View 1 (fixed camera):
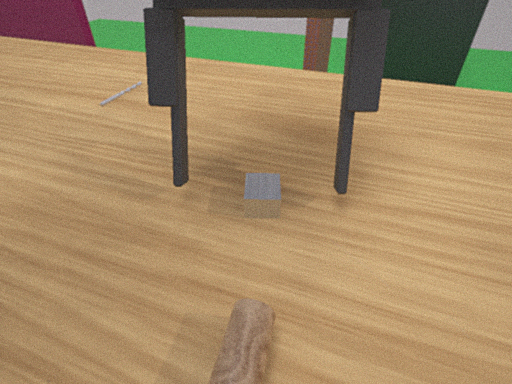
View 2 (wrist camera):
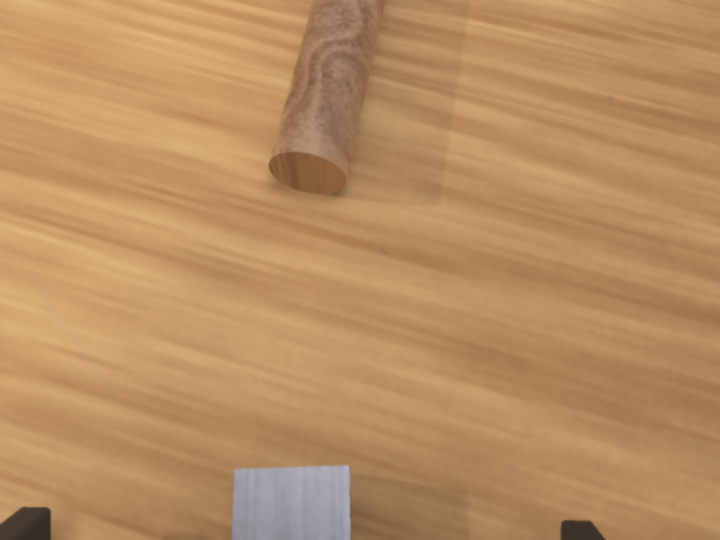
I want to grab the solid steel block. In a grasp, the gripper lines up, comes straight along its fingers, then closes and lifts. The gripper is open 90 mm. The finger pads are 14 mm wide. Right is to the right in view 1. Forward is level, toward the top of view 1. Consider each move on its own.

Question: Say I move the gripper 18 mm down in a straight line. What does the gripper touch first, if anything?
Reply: The table

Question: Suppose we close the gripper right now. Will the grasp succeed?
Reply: Yes.

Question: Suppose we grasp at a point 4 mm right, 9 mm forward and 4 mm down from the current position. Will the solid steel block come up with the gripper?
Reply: Yes.
